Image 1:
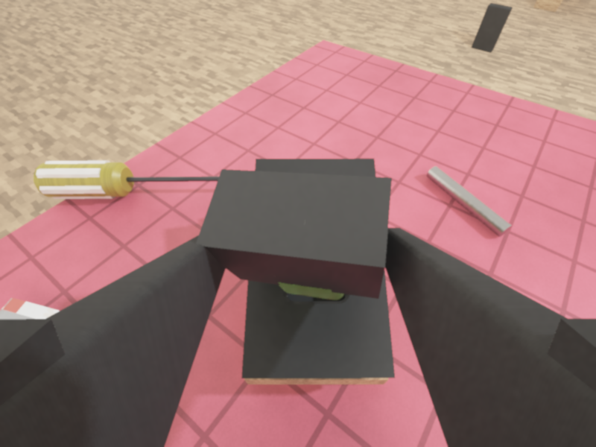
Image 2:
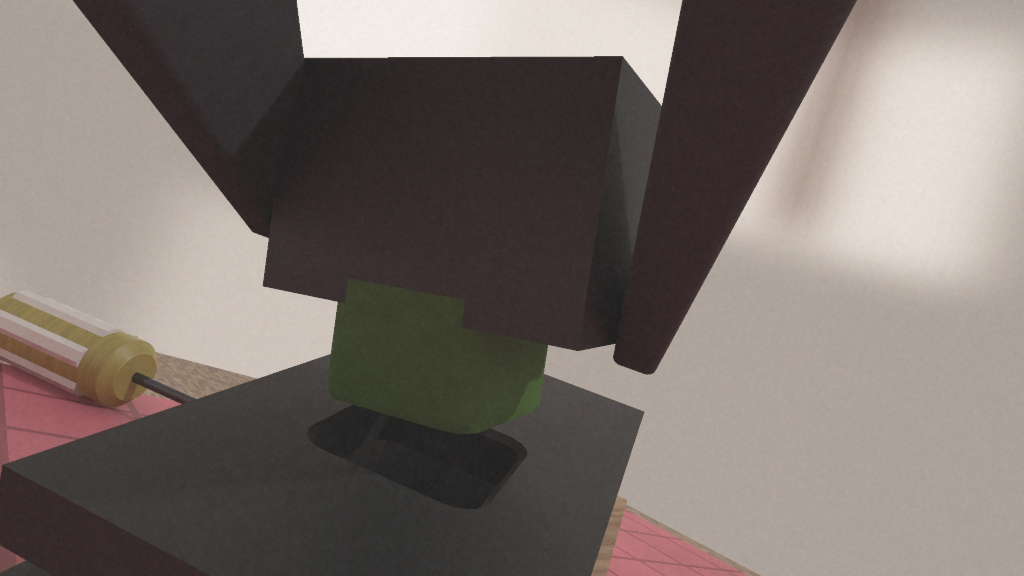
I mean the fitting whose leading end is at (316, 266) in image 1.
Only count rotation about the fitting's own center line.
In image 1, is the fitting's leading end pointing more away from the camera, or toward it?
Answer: Away

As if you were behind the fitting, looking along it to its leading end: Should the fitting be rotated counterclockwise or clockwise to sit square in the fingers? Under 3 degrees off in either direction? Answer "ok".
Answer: Counterclockwise

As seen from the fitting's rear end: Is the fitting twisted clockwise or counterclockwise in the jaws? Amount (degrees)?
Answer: 10.5 degrees clockwise

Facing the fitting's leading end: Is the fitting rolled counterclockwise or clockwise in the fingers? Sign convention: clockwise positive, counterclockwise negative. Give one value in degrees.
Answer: -10.5
